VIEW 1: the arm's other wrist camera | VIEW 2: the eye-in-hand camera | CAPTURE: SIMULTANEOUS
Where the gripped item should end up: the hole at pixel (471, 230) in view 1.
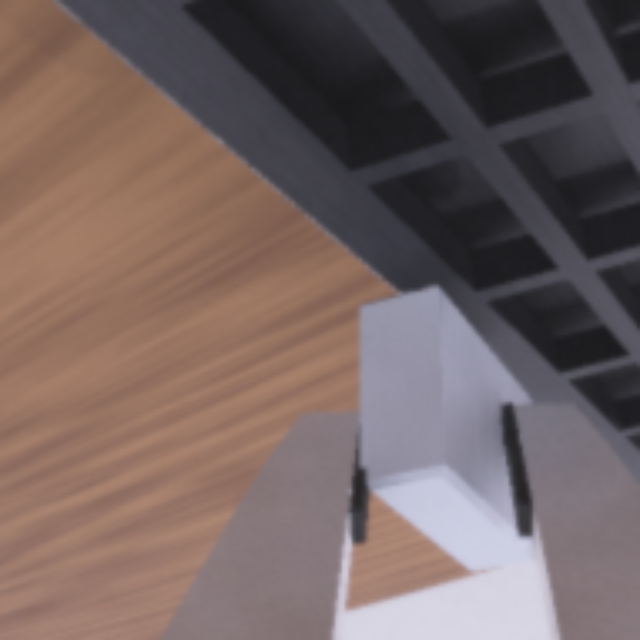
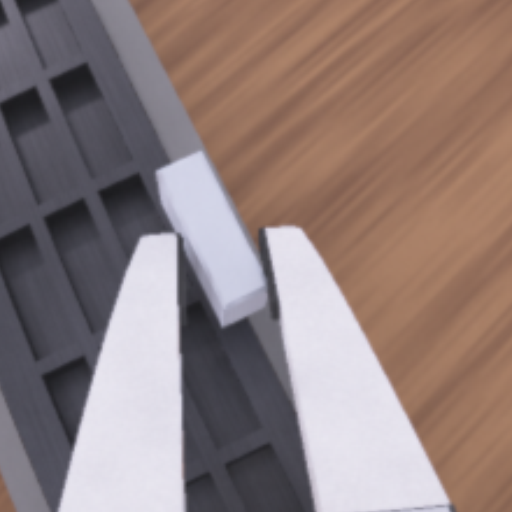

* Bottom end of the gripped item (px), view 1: x=450, y=349
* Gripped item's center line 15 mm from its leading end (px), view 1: x=455, y=453
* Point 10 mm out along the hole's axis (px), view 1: x=483, y=311
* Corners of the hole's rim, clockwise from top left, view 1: x=365, y=185, x=465, y=154, x=560, y=268, x=475, y=292
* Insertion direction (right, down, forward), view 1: [-0.12, -0.89, 0.43]
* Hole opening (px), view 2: x=208, y=373
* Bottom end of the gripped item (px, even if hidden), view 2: x=212, y=255
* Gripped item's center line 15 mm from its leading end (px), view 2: x=212, y=239
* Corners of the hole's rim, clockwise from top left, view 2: x=155, y=320, x=200, y=299, x=262, y=427, x=216, y=450
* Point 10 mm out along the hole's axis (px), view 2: x=203, y=362
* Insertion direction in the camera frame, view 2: [0.02, 0.30, 0.95]
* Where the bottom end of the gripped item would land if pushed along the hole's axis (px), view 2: x=213, y=260
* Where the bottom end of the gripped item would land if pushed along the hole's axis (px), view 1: x=446, y=324
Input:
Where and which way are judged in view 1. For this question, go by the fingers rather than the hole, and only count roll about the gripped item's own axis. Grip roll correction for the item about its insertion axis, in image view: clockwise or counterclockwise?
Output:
clockwise
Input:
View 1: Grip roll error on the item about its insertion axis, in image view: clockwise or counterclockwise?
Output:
counterclockwise
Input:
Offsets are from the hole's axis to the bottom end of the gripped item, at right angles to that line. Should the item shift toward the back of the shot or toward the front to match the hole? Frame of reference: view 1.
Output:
Toward the front
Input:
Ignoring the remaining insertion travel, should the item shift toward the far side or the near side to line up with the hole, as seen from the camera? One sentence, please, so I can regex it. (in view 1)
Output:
It should shift toward the near side.
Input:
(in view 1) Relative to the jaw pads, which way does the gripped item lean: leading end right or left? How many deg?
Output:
0°
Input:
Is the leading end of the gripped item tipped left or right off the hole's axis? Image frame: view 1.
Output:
Right
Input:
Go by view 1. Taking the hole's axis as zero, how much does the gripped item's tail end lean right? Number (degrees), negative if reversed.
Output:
-5
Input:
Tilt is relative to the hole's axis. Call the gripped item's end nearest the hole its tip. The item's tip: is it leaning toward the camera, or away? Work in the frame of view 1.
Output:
away
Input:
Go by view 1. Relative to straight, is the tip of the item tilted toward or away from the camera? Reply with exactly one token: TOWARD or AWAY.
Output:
AWAY
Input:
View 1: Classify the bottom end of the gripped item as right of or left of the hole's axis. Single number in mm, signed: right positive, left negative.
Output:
-4.6
